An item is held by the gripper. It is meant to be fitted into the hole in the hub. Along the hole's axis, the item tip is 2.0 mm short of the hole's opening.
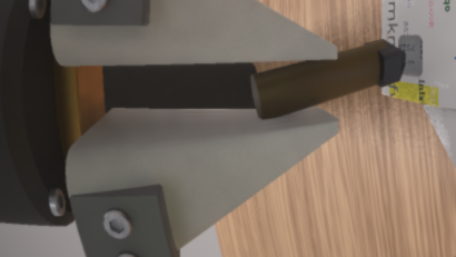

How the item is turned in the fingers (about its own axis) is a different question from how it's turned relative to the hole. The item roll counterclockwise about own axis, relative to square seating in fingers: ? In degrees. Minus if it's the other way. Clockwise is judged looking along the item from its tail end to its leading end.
-20

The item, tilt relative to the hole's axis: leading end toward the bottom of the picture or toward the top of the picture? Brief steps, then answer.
Leading end at (400, 57)
30 mm back along its center line: (296, 87)
If it were straight, that would be at (293, 61)
The difference has a component of 26.4 px toward the bottom of the picture
At about 4.4 px/mm, that's 26.4 / 4.4 = 6.0 mm
Its tail end leans asin(6.0 / 30) = 12° that way, so its leading end points toward the top of the picture
Answer: Up

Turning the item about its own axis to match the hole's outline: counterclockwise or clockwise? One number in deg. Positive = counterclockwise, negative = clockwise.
20

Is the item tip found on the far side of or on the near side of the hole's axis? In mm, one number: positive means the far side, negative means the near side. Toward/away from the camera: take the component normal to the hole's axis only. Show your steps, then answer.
Leading end at (400, 57), hole at (409, 55)
Gap along the axis ≈ 2.0 mm
Pushed straight in, it lands at (406, 56)
Its miss has a component of 3.4 px to the far side
Scale that way ≈ 2.2 px/mm
Offset = 3.4 / 2.2 = 1.5 mm
Answer: 1.5

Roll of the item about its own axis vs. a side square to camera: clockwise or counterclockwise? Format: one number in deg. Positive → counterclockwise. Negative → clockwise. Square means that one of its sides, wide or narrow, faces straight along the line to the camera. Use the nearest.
-32
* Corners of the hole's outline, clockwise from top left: (397, 34), (422, 34), (422, 78), (398, 74)
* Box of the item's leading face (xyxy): [395, 46, 406, 67]
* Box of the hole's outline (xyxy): [397, 34, 422, 78]
